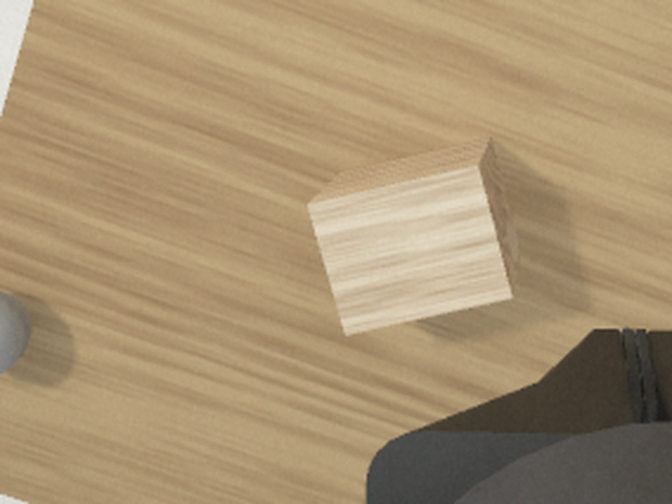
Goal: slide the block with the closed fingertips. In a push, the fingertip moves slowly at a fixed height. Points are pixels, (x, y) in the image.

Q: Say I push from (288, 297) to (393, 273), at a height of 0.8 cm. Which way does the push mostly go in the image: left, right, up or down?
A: right

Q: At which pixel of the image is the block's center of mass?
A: (422, 230)

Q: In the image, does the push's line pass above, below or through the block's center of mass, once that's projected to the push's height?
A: Below it

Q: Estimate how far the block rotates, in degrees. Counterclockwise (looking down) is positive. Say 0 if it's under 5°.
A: 23
